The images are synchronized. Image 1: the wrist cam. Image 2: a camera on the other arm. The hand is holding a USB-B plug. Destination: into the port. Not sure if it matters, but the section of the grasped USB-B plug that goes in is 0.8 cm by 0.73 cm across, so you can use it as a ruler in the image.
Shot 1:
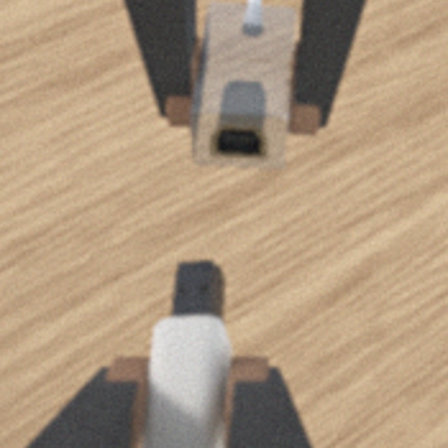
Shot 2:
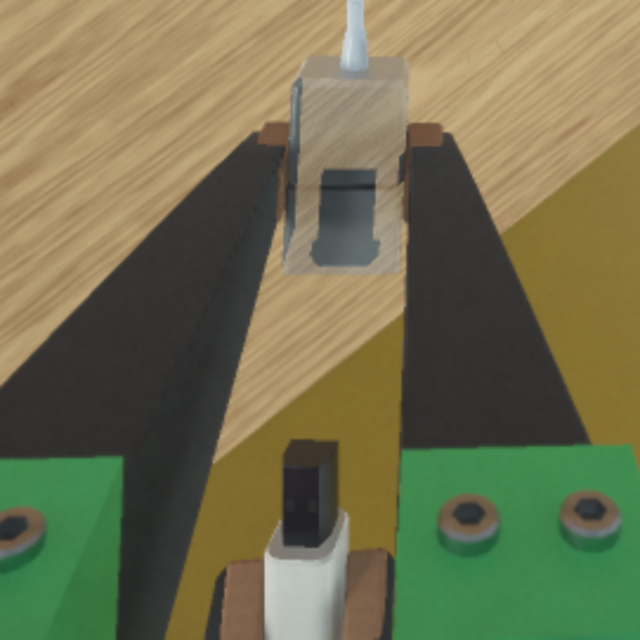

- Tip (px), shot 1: [199, 271]
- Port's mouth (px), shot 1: [238, 141]
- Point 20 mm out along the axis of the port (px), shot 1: [228, 230]
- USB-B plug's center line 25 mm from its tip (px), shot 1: [187, 412]
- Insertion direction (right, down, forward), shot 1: [-0.01, -0.72, 0.69]
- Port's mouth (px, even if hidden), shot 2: [344, 252]
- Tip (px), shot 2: [308, 452]
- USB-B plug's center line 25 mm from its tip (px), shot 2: [307, 619]
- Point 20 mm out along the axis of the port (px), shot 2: [338, 378]
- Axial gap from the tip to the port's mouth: 30.0 mm
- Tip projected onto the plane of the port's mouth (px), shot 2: [318, 259]
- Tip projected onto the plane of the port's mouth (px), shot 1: [218, 132]
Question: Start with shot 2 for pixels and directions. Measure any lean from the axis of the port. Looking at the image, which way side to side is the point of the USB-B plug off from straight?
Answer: Left
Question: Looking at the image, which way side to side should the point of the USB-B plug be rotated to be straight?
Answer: Right
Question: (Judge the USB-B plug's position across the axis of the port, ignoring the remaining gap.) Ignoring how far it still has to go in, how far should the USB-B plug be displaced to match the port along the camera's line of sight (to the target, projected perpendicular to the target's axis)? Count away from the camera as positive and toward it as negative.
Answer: +2.3 mm
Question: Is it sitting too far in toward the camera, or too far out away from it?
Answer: Too far in toward the camera
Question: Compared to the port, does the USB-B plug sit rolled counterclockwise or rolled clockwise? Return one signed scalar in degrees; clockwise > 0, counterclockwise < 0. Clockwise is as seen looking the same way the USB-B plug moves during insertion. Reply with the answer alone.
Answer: -10
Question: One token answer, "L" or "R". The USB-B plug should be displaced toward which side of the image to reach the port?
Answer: R
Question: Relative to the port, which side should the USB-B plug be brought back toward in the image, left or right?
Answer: Right
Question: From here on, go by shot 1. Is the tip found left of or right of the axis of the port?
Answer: Left
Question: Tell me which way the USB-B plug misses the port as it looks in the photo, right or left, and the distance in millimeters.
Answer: Left, 4.1 millimeters
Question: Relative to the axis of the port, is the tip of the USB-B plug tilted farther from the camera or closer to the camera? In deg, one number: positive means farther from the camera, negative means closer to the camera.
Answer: 2
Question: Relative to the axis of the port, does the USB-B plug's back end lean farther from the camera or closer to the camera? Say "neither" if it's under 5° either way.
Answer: neither
